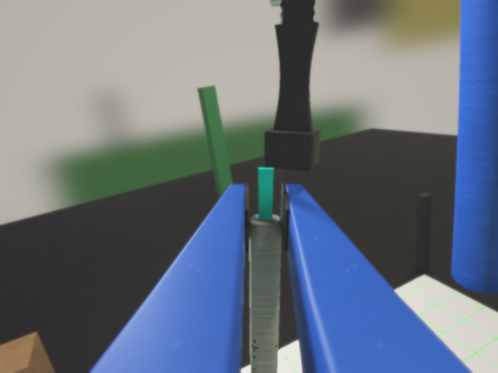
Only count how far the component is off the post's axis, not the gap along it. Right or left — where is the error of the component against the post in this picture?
Right
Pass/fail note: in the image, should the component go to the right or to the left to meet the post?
To the left
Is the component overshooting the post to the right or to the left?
right
